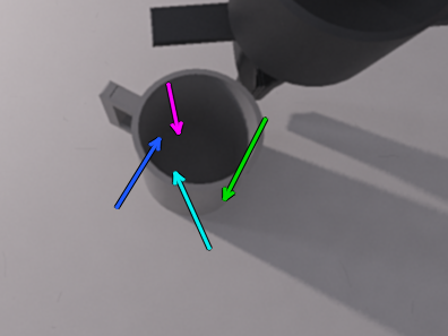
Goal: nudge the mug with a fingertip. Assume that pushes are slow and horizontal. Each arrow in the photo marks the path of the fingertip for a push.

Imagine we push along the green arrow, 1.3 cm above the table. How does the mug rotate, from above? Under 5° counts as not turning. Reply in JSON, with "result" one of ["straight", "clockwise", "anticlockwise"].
{"result": "clockwise"}
